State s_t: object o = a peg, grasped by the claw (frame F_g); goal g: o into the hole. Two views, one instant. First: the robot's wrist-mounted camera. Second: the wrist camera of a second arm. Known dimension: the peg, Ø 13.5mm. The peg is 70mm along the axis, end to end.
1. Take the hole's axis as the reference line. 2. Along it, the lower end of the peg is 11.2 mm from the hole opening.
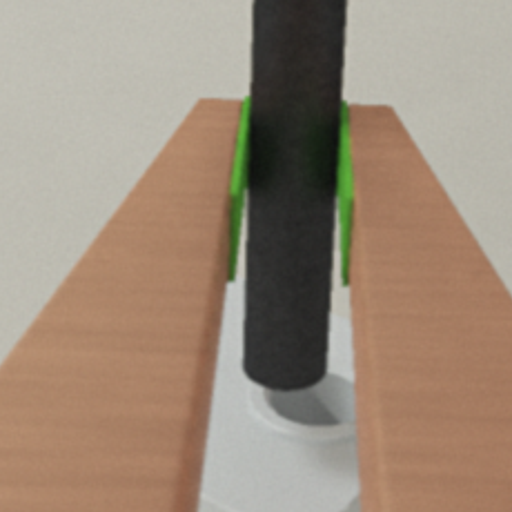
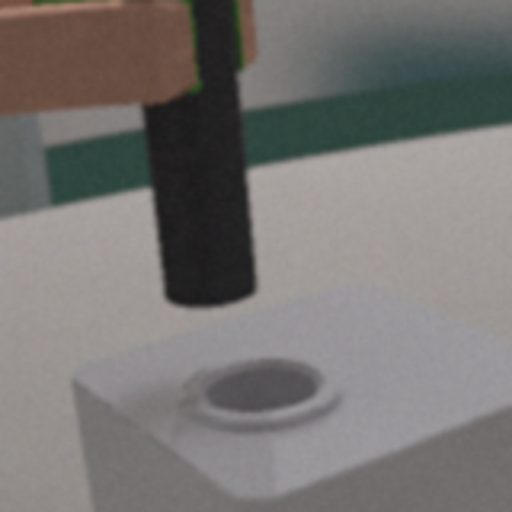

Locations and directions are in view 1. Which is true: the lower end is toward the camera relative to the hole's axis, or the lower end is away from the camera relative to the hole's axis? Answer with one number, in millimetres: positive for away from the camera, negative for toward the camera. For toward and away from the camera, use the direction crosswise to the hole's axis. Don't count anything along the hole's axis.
-9.3

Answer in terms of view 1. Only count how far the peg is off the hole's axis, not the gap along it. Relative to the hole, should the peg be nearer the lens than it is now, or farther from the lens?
Farther
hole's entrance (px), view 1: (316, 393)
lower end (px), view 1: (284, 365)
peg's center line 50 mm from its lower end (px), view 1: (297, 66)
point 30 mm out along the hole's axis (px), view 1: (325, 232)
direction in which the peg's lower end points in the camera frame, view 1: [-0.04, 0.94, 0.33]
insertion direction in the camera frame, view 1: [-0.04, 0.94, 0.33]
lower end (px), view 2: (211, 291)
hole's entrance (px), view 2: (260, 384)
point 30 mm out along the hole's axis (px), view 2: (242, 176)
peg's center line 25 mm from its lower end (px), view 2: (193, 121)
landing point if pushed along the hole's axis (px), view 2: (218, 362)
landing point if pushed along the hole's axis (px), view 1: (282, 426)

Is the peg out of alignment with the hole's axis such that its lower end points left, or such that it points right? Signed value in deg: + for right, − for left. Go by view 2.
0
